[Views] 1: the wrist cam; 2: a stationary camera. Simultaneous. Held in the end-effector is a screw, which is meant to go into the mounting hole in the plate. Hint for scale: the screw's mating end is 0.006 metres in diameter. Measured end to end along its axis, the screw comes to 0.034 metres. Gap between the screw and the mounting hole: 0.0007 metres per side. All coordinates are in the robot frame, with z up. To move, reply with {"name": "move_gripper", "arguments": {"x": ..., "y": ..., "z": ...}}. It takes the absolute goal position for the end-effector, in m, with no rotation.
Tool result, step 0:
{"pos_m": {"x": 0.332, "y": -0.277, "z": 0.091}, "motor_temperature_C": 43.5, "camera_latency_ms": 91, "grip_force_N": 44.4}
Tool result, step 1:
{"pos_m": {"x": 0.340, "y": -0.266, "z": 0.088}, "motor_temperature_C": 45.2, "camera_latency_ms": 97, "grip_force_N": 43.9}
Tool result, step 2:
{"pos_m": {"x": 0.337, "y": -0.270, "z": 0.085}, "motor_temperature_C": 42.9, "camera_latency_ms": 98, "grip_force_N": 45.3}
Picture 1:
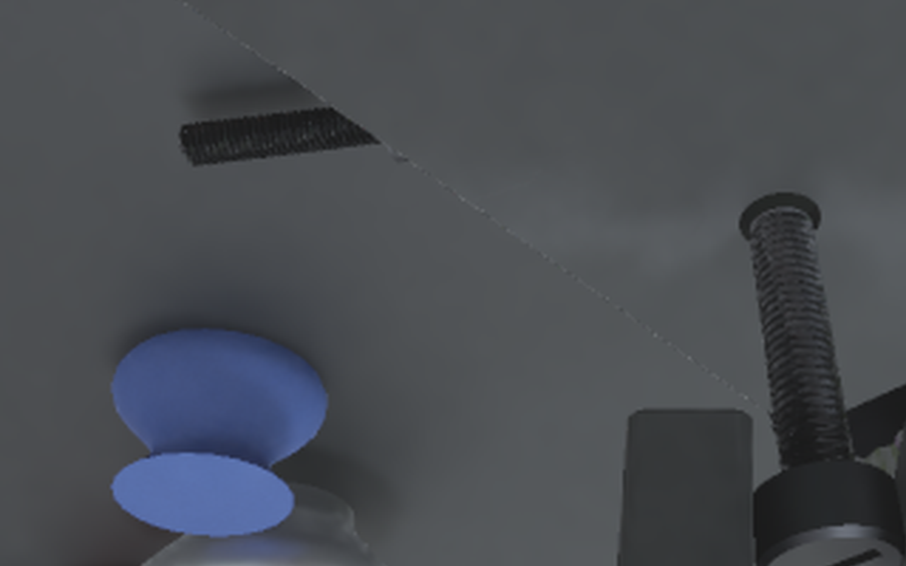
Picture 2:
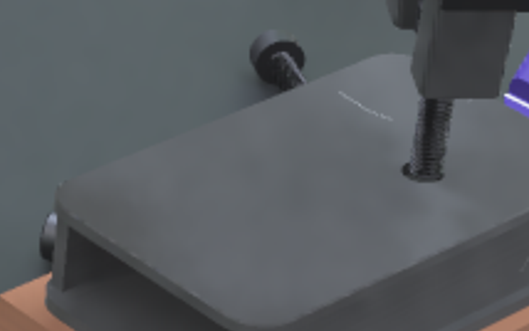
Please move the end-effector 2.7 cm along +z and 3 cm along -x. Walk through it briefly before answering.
Now at {"x": 0.337, "y": -0.270, "z": 0.085}
Move by {"x": -0.030, "y": 0.000, "z": 0.027}
x: 0.337 - 0.030 = 0.307
y: -0.270 + 0.000 = -0.270
z: 0.085 + 0.027 = 0.112
=> {"name": "move_gripper", "arguments": {"x": 0.307, "y": -0.270, "z": 0.112}}
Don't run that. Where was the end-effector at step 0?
{"x": 0.332, "y": -0.277, "z": 0.091}
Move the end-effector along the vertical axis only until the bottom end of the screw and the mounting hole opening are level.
{"name": "move_gripper", "arguments": {"x": 0.337, "y": -0.270, "z": 0.085}}
